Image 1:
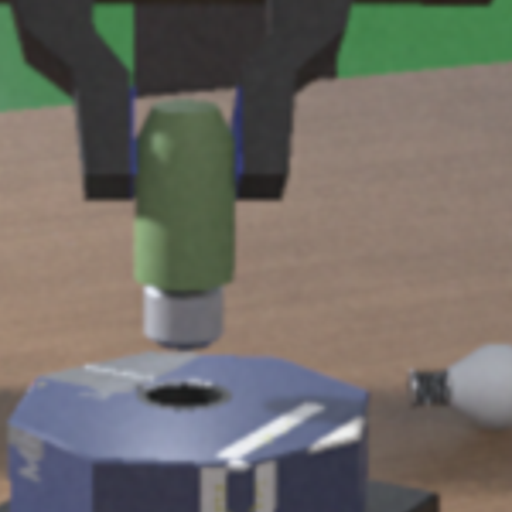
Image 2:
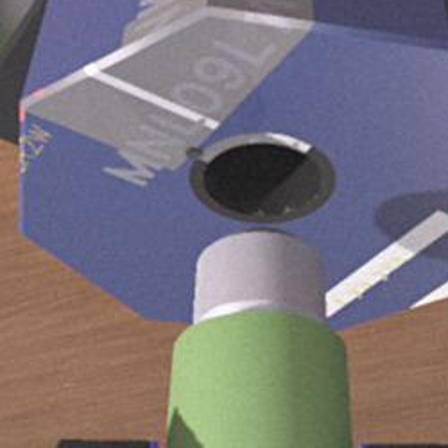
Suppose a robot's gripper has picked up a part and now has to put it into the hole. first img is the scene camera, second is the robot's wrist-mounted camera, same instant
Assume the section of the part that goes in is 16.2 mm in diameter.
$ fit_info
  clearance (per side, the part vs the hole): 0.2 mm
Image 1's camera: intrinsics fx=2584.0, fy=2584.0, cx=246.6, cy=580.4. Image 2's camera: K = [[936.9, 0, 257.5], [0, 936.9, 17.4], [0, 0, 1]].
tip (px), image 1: [184, 342]
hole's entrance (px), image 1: [184, 395]
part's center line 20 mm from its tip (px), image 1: [184, 248]
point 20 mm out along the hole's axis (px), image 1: [184, 302]
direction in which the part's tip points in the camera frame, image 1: [-0.01, 0.93, 0.38]
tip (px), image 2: [261, 252]
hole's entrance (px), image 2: [262, 180]
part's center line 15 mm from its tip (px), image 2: [260, 363]
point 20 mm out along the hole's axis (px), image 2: [260, 313]
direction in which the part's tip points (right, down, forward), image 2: [0.01, -0.68, 0.73]
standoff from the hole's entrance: 11 mm
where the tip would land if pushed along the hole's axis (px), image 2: [262, 180]
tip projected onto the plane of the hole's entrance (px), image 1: [184, 395]
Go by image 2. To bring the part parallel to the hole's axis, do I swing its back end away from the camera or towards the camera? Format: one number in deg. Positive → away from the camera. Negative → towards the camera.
-0.2
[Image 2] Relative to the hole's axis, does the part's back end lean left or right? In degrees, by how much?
right, 0.3 degrees
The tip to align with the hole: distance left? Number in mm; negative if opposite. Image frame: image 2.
0
